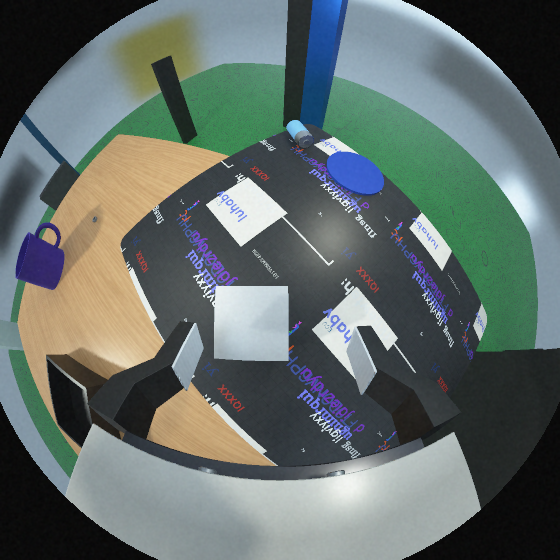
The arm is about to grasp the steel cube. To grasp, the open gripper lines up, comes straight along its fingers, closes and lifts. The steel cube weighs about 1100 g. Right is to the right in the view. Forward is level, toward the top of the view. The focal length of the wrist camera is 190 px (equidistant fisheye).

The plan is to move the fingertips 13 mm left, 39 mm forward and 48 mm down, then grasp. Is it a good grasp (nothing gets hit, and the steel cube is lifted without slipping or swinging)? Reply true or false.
true

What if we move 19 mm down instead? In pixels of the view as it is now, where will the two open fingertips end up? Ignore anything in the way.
(211, 334) and (339, 337)

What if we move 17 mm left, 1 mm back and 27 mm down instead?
(193, 333) and (312, 339)

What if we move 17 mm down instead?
(210, 334) and (340, 337)

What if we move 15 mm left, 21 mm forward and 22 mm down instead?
(193, 303) and (315, 307)

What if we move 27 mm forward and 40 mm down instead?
(221, 299) and (329, 301)

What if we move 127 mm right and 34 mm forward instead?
(404, 278) and (468, 281)

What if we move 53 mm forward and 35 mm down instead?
(222, 264) and (329, 266)
